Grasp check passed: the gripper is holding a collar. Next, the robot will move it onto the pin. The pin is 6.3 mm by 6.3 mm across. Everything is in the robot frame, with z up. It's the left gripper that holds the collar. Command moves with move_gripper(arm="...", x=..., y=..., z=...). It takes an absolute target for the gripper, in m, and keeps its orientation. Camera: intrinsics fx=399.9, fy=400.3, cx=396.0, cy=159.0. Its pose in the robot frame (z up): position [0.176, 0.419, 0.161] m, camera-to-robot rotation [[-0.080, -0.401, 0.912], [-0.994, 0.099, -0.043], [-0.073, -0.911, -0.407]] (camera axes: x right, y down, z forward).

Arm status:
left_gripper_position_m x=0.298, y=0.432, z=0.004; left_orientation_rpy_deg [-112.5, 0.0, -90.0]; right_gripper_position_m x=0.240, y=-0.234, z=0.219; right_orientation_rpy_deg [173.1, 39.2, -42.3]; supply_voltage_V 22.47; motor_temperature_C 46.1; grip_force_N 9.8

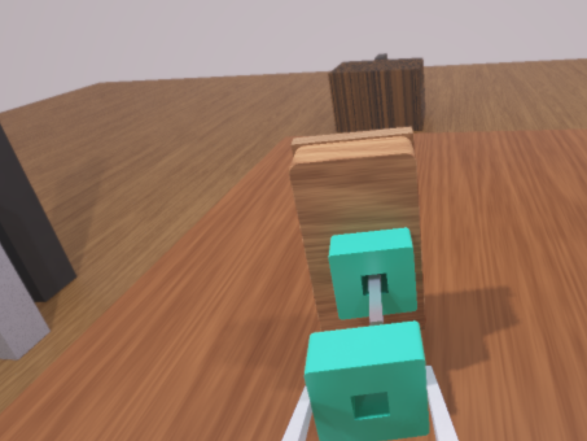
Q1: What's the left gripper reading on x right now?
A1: 0.298 m

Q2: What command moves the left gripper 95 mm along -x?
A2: move_gripper(arm="left", x=0.203, y=0.432, z=0.004)

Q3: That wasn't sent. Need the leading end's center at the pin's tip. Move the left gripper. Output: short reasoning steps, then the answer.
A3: Now at x=0.298, y=0.432, z=0.004
Move by x=0.023, y=-0.004, z=-0.001
x: 0.298 + 0.023 = 0.321
y: 0.432 - 0.004 = 0.428
z: 0.004 - 0.001 = 0.003
So: move_gripper(arm="left", x=0.321, y=0.428, z=0.003)
